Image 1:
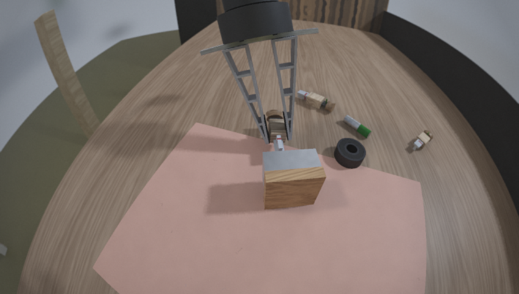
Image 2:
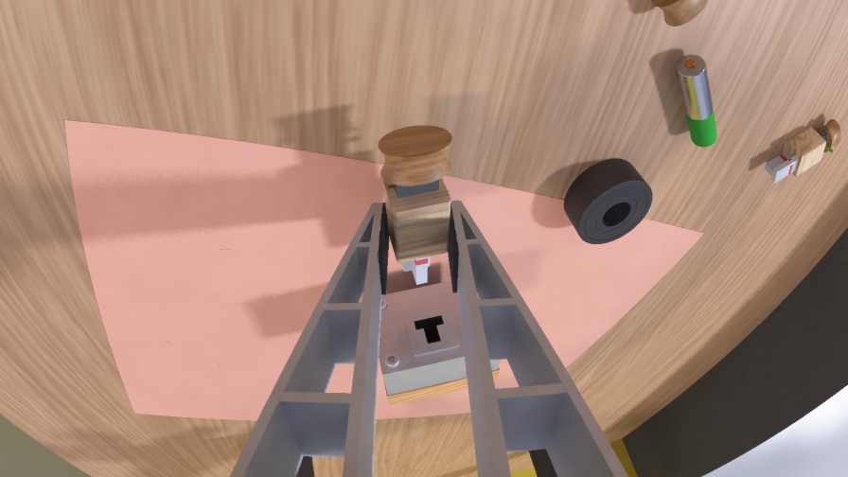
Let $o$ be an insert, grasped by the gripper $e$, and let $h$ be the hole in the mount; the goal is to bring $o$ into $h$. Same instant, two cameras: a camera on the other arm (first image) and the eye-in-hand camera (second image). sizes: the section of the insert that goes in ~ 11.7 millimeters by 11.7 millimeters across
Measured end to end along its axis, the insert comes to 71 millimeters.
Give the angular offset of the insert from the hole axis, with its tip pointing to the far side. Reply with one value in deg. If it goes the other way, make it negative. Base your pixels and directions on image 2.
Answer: +2
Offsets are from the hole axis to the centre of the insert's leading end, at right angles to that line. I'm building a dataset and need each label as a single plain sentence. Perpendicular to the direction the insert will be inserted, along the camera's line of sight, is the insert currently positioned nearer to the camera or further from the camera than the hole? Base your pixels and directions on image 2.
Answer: It is positioned further from the camera.
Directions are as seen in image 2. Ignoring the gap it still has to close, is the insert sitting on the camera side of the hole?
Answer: No
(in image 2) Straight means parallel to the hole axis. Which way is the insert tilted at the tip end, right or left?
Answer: Left
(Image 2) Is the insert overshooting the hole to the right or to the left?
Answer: left
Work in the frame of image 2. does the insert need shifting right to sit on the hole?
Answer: yes
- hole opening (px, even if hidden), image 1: (286, 159)
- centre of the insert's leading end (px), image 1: (280, 151)
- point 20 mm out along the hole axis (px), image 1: (283, 145)
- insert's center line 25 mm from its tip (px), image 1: (277, 136)
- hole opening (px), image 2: (430, 330)
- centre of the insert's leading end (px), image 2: (418, 273)
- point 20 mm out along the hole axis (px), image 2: (429, 306)
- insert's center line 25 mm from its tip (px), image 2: (417, 235)
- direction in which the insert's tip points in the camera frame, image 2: [0.01, 0.64, 0.77]
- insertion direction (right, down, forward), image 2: [0.04, 0.66, 0.75]
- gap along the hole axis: 25 mm
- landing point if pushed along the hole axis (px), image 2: (421, 304)
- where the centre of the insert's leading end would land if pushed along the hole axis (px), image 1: (283, 167)
